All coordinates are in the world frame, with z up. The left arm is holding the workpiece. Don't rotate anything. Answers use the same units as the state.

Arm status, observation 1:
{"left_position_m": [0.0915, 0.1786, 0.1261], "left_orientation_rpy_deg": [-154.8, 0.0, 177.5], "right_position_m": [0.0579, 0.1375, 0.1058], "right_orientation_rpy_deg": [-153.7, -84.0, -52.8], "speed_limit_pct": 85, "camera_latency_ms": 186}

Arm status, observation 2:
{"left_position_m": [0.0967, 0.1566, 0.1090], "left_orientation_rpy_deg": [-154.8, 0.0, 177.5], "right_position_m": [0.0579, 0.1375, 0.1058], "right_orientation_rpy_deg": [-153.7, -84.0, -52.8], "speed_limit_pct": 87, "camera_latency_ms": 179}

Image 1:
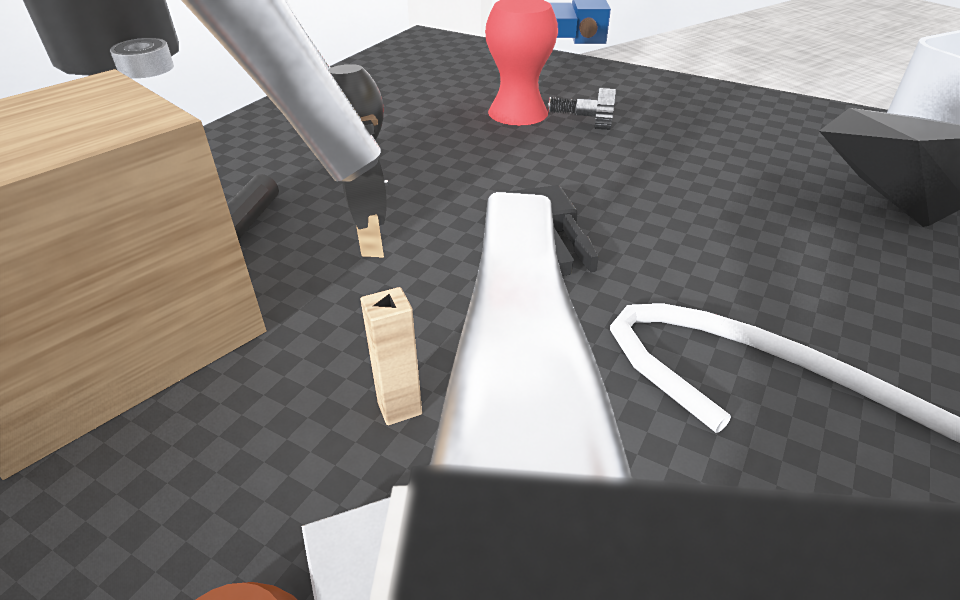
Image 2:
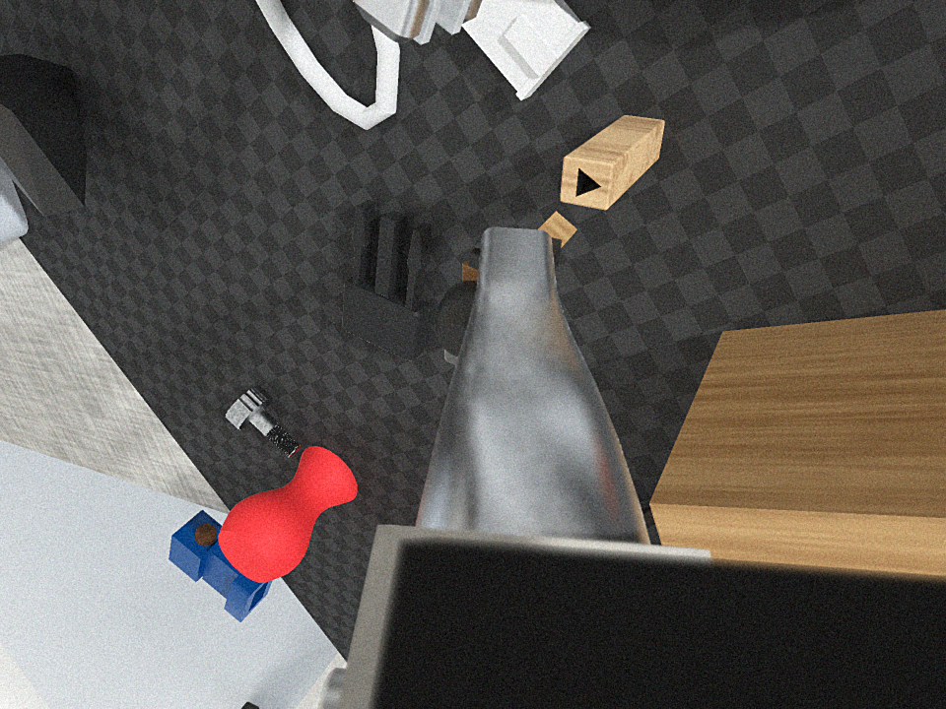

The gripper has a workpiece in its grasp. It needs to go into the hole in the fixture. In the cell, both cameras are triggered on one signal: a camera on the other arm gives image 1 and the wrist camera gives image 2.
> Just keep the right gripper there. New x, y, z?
[0.0579, 0.1375, 0.1058]
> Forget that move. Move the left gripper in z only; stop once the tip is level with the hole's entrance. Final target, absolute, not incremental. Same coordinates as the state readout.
[0.0967, 0.1566, 0.0977]
